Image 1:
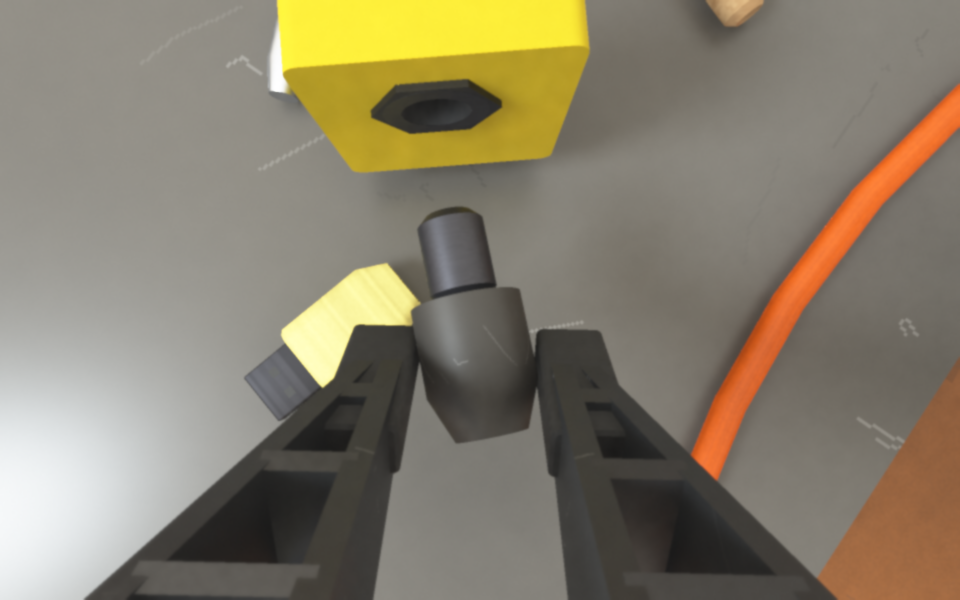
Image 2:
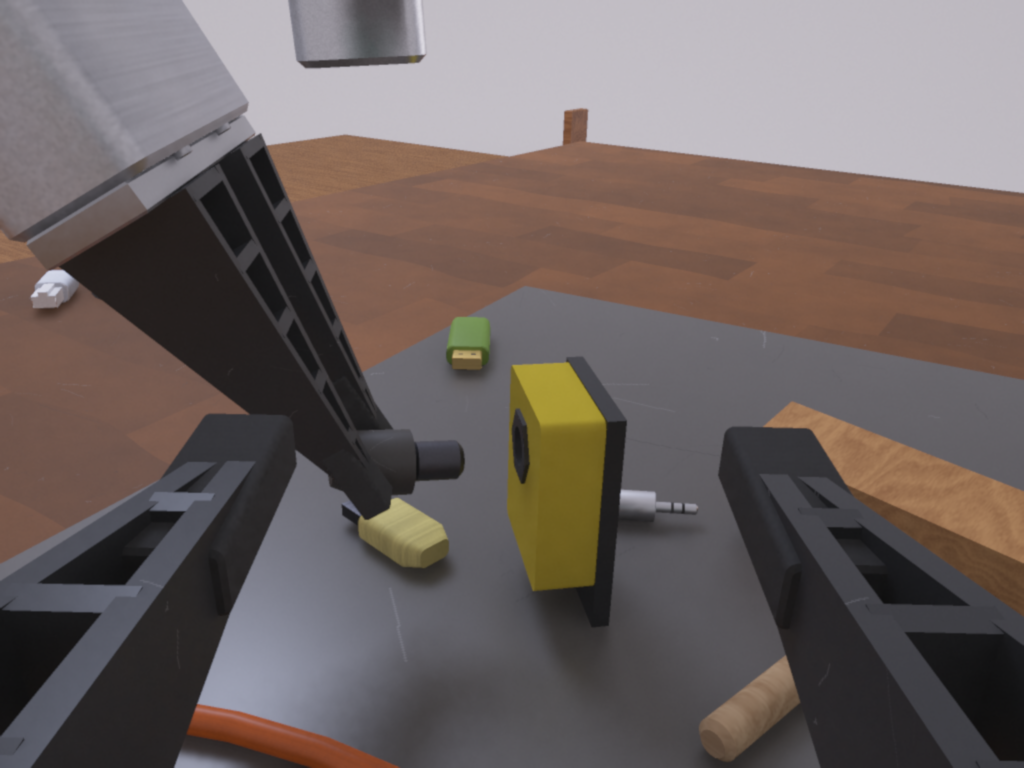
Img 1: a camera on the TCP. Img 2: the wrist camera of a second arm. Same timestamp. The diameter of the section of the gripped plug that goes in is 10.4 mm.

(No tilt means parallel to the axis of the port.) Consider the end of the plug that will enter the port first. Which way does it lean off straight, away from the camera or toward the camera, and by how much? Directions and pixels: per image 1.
Away from the camera, 6°

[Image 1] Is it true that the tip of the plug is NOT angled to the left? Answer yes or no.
no

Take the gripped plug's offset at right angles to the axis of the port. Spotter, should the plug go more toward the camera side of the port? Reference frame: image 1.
Yes
